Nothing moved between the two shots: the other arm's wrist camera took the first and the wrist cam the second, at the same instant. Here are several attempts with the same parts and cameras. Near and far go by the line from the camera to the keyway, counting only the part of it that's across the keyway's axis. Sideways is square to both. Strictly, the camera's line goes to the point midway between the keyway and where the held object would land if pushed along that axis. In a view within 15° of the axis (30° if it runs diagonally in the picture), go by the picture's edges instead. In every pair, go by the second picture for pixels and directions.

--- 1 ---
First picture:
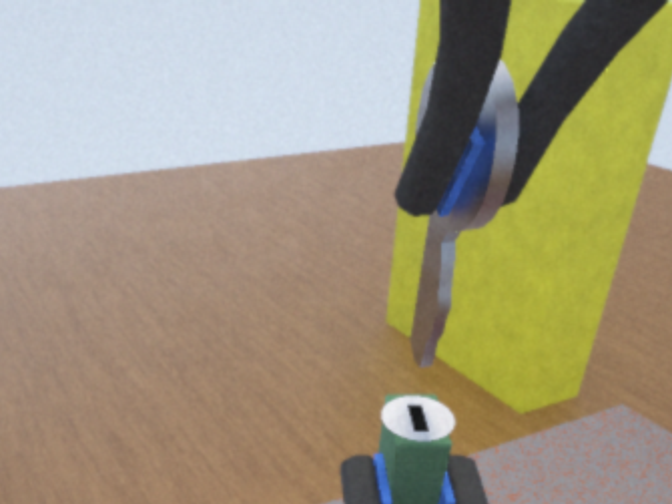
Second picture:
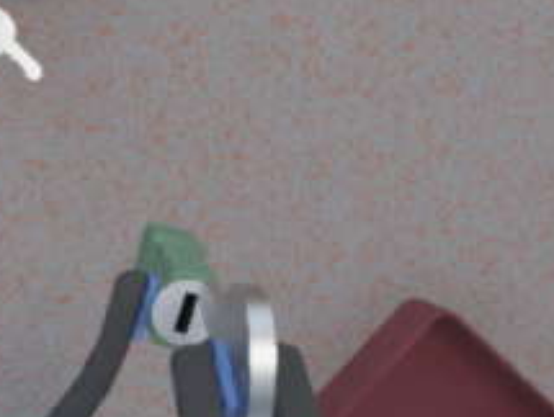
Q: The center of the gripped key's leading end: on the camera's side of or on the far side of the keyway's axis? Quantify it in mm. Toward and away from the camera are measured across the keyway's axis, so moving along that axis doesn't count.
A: camera's side, 4 mm
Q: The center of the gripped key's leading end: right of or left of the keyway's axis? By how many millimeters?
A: right, 5 mm
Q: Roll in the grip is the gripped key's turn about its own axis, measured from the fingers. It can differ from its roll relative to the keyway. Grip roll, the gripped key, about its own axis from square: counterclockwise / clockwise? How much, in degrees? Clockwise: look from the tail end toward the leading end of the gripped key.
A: 0.0°
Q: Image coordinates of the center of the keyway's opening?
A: (186, 313)
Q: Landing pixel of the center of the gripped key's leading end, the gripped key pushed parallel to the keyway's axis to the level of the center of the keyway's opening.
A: (198, 286)
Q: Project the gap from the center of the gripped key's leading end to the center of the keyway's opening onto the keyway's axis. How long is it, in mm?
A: 9 mm

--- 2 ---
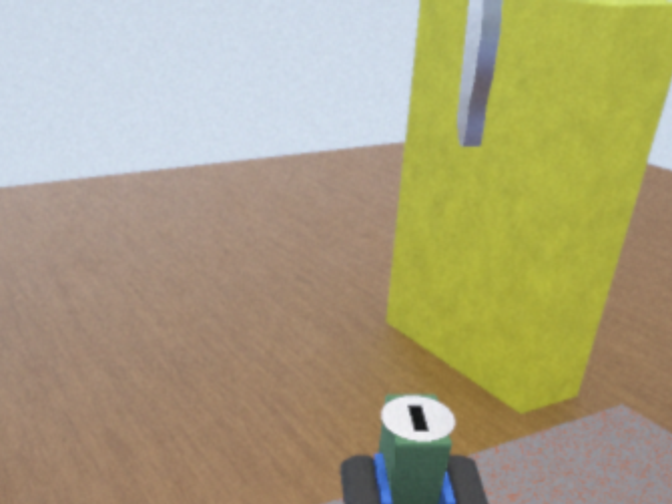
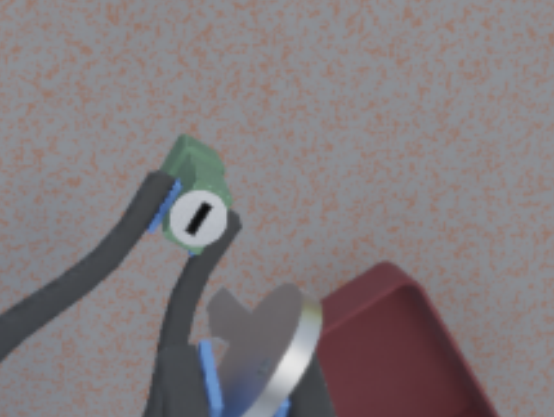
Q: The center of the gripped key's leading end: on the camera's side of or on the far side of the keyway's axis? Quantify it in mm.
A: far side, 1 mm
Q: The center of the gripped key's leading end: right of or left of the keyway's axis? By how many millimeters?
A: left, 2 mm
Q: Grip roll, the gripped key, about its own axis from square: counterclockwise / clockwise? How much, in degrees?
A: clockwise, 29.9°
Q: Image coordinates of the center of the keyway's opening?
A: (198, 218)
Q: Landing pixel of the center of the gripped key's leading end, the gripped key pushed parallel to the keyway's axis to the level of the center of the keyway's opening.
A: (192, 226)
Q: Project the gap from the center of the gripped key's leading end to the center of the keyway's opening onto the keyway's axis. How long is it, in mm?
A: 54 mm

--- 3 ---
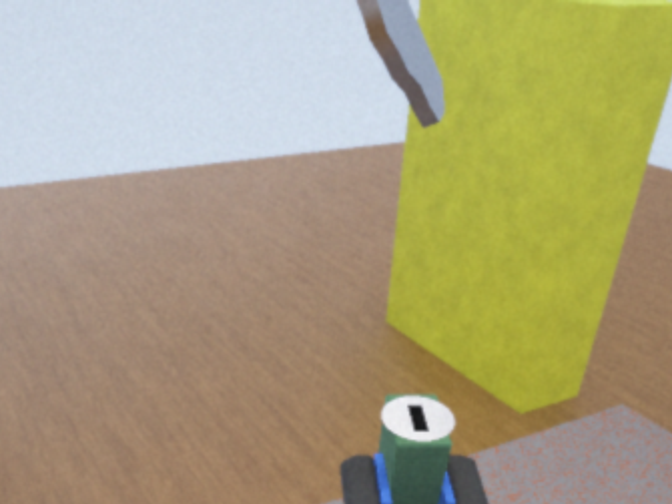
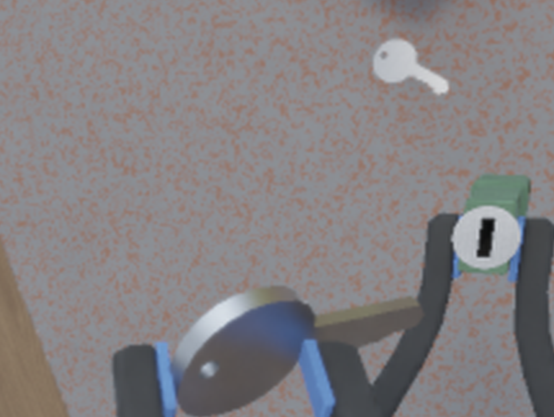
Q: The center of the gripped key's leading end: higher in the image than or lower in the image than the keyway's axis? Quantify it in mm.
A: lower, 7 mm
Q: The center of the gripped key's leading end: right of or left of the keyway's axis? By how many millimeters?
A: left, 7 mm
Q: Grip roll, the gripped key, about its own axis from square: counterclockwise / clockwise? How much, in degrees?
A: clockwise, 26.2°
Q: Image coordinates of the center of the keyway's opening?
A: (486, 237)
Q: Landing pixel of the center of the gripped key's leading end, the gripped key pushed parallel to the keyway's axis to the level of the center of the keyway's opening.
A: (450, 261)
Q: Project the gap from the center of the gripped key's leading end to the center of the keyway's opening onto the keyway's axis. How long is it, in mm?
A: 59 mm
